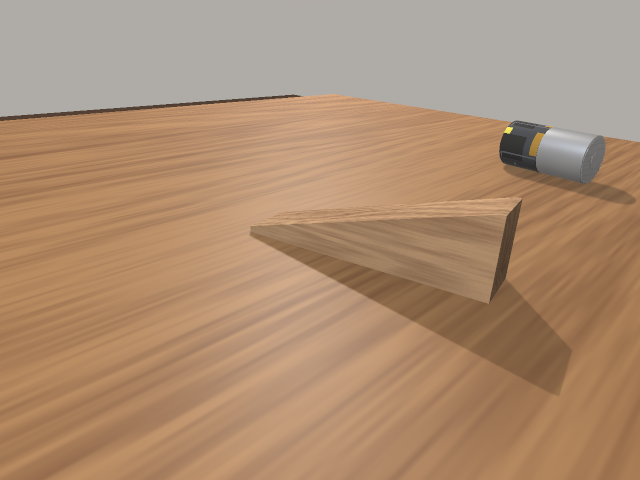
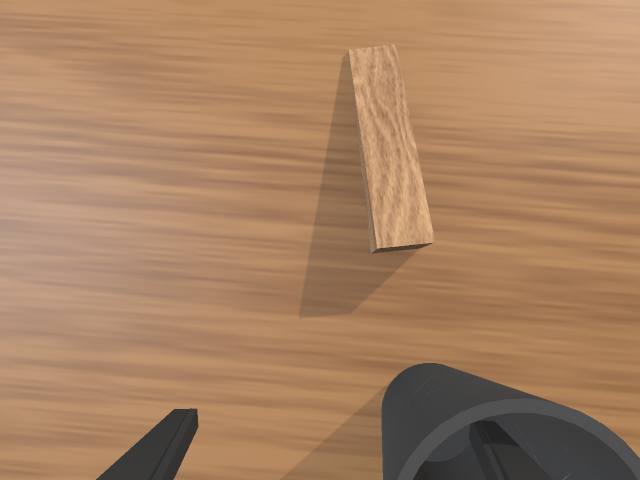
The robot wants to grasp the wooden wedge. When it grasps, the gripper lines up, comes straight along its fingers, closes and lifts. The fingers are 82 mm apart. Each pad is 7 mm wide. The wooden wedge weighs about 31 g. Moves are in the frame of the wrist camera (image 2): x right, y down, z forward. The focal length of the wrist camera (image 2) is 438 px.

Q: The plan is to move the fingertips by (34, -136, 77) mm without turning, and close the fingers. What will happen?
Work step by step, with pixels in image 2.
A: Open fingertips: (313, 70) and (485, 71)
Their height above the table: 25 mm
Way in: clear.
Between the pads: nothing. They close 14 mm short of it.
Answer: The fingers miss it, and close on air.
